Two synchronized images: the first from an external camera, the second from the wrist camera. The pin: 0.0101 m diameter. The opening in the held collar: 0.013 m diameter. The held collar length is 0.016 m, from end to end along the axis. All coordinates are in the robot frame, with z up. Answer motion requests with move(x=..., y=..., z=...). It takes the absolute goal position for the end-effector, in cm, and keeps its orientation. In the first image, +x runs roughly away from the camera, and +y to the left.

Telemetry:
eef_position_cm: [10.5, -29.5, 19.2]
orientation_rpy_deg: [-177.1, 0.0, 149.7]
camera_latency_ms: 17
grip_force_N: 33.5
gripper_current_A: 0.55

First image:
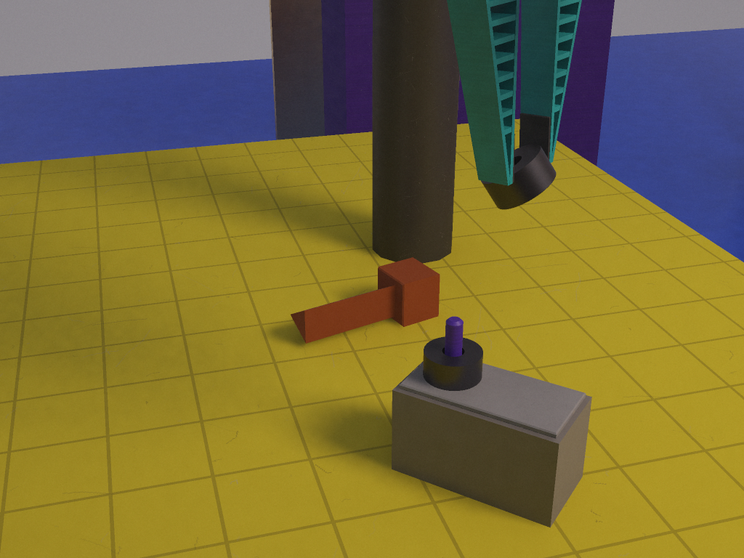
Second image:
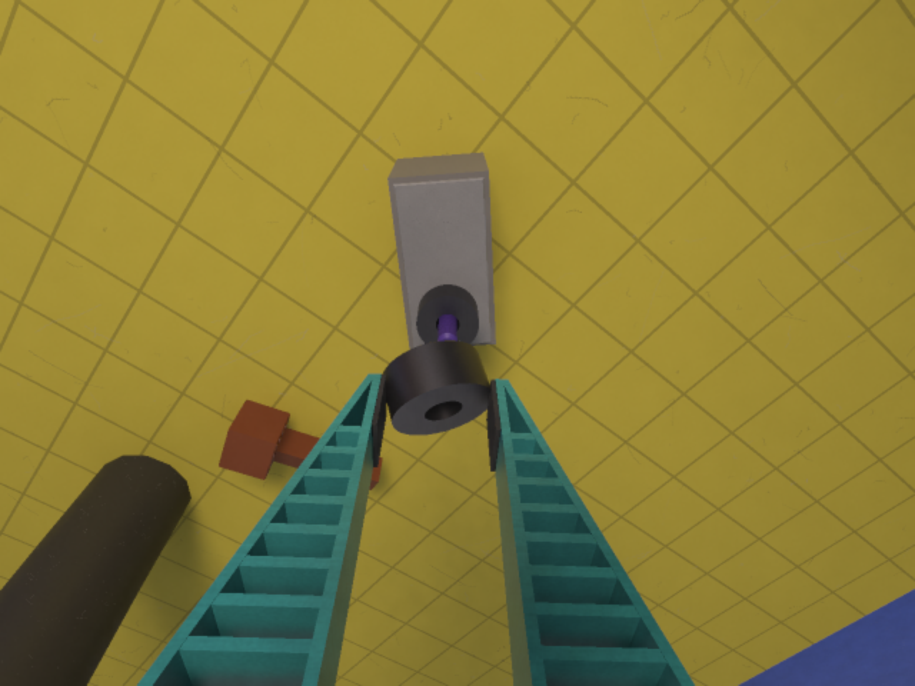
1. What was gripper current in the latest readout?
0.55 A

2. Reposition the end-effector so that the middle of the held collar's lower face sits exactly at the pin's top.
move(x=11.7, y=-26.1, z=10.8)

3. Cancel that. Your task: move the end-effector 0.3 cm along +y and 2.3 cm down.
move(x=10.5, y=-29.2, z=16.9)
